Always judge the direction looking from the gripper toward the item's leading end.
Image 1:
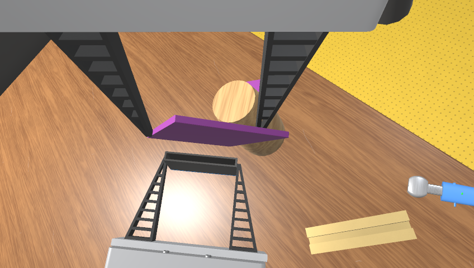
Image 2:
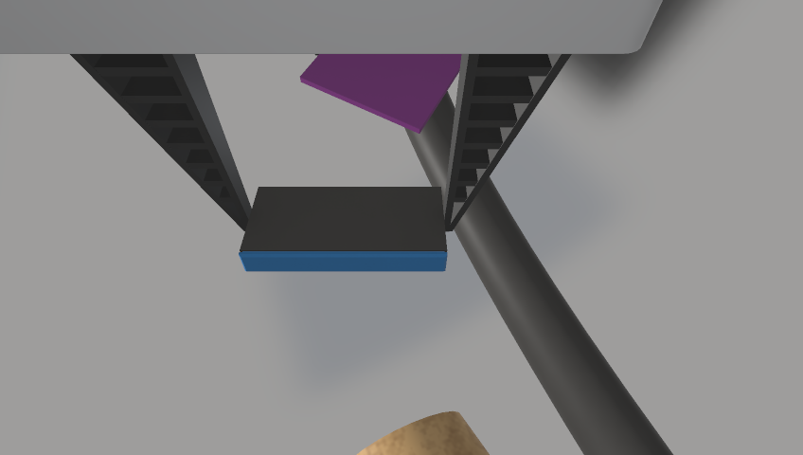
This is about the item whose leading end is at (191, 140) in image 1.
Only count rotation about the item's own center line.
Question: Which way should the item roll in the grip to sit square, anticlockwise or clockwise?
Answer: Anticlockwise
